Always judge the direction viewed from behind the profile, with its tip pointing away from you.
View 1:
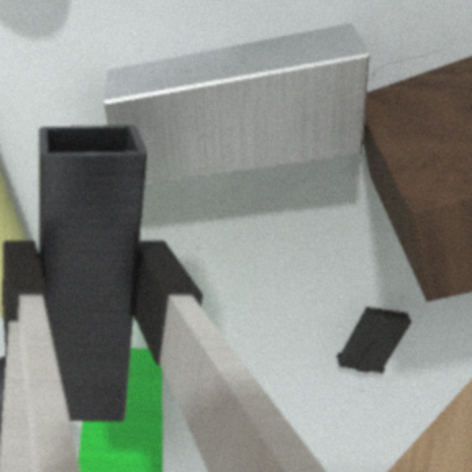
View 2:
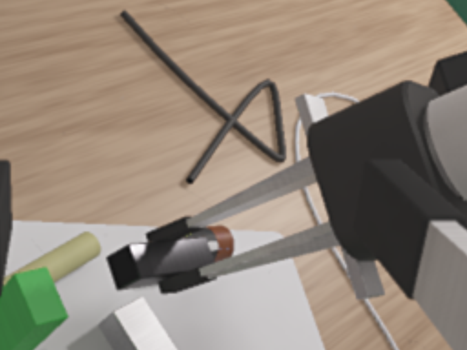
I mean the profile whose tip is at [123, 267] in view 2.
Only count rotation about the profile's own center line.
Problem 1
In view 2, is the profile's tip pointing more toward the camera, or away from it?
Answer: Toward
